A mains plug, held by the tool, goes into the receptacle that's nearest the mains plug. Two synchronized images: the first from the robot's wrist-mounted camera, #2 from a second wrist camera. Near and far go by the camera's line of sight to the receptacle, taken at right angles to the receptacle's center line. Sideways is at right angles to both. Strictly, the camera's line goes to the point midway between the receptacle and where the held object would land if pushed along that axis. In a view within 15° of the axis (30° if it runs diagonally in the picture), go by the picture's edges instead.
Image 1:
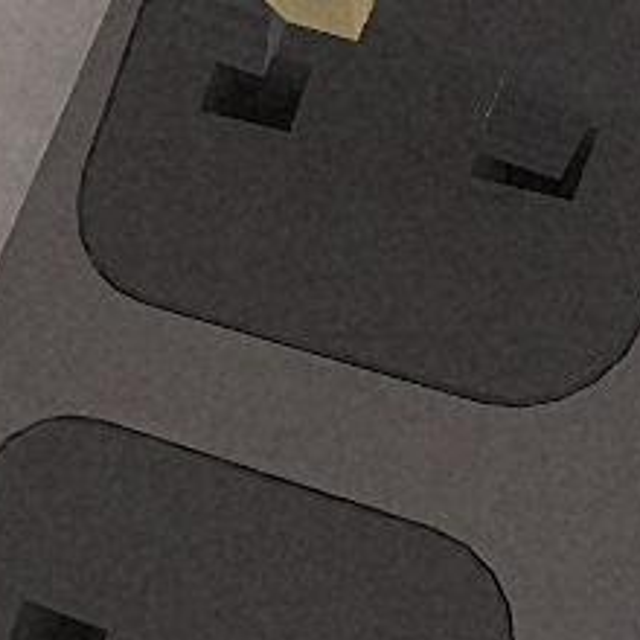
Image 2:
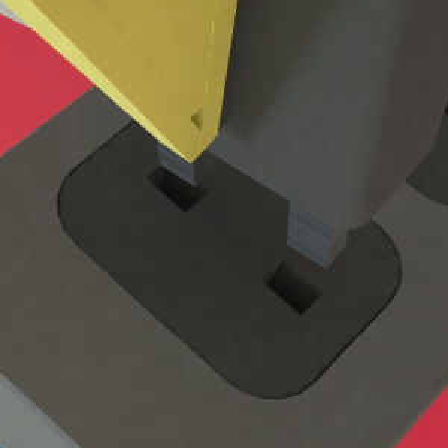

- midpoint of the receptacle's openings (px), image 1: [390, 119]
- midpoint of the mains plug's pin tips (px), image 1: [376, 93]
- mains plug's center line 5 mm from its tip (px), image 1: [387, 49]
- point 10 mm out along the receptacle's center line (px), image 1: [370, 55]
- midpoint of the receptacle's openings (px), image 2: [234, 235]
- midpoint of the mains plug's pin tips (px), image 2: [249, 206]
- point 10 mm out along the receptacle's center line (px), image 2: [257, 186]
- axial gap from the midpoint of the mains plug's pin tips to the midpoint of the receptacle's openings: 5.6 mm
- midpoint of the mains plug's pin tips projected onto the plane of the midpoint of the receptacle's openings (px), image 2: [236, 232]
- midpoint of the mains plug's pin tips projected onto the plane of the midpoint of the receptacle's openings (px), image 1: [387, 127]
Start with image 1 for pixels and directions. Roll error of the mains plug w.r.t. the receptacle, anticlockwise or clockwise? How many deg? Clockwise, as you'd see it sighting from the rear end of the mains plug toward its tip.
anticlockwise, 1 deg
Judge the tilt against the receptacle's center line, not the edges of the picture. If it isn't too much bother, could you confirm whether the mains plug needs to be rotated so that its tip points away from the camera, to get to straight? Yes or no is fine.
Yes
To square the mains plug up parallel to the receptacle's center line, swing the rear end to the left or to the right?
left
